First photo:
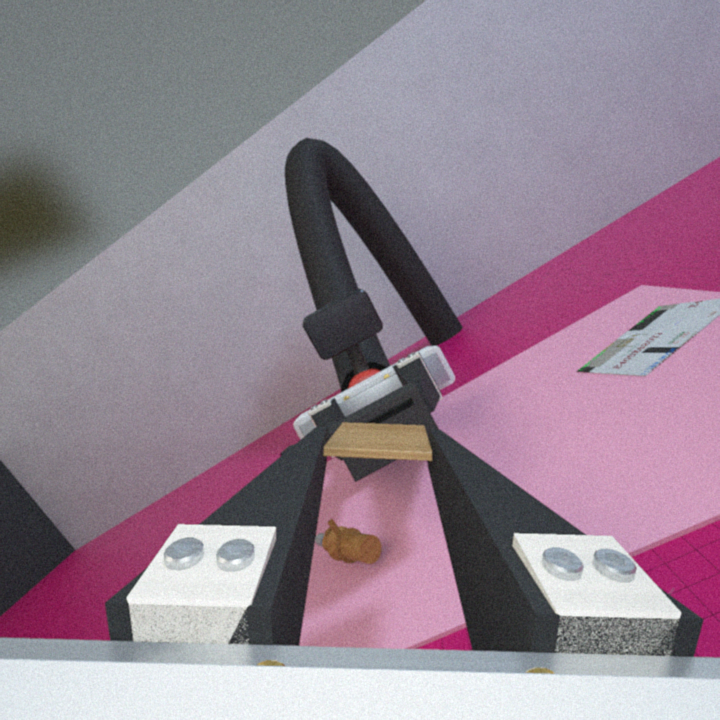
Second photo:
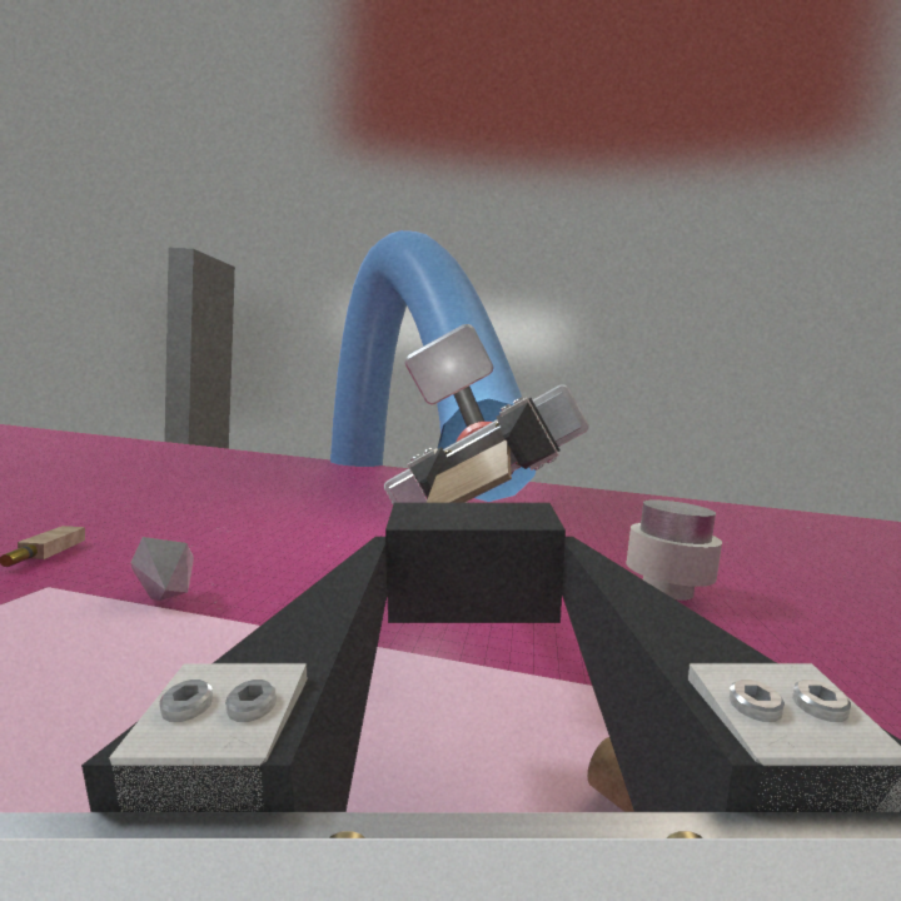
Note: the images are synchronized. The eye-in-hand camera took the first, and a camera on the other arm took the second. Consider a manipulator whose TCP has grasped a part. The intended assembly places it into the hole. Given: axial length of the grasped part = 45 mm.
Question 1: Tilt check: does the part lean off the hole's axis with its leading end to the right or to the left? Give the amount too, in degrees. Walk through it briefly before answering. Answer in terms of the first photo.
Leading end at (382, 427)
30 mm back along its center line: (379, 443)
If it were straight, that would be at (388, 442)
The difference has a component of 8.6 px to the left
At about 2.81 px/mm, that's 8.6 / 2.81 = 3.1 mm
Its back end leans asin(3.1 / 30) = 6° that way, so its leading end points to the right
=> Right, 6°
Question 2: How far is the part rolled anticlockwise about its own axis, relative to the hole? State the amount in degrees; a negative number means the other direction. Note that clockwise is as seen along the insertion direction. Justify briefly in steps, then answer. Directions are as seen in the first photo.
Across its leading end, its midline runs from (342, 425) to (423, 428)
Matched to the hole, that would run from (347, 445) to (419, 408)
So it's rolled about 29° clockwise
=> -29
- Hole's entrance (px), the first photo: (380, 418)
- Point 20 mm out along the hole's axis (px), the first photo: (382, 426)
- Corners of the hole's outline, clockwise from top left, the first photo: (345, 432), (411, 397), (415, 404), (349, 439)
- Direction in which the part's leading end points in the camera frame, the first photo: [0.10, -0.03, 0.99]
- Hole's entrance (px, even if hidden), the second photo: (467, 519)
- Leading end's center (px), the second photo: (465, 498)
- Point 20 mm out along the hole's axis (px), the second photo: (465, 498)
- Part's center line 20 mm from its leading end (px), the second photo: (469, 479)
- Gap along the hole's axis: 21.2 mm
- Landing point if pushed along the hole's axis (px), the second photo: (467, 520)
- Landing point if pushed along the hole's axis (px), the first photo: (380, 418)
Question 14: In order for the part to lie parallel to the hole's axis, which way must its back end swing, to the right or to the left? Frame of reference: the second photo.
Left
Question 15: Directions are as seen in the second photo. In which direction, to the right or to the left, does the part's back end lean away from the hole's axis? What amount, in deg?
Right, 6°
